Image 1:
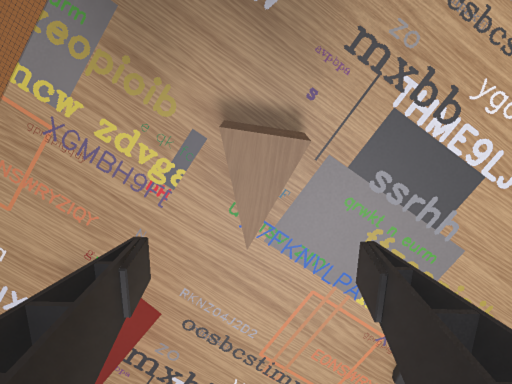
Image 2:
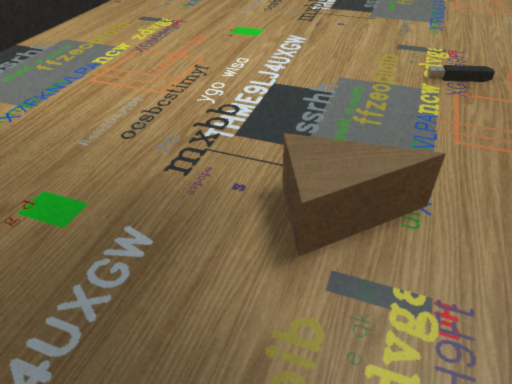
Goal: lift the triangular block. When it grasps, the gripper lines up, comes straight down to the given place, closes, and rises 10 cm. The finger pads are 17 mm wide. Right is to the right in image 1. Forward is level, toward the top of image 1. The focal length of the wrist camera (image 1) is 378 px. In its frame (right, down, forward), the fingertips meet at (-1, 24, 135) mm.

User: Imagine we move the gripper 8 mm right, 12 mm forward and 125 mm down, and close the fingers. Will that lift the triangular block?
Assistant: Yes.

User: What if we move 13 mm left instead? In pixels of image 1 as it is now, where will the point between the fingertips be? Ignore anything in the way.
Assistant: (216, 260)

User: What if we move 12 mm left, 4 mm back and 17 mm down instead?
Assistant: (223, 248)

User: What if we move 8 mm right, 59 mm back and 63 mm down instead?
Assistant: (269, 303)
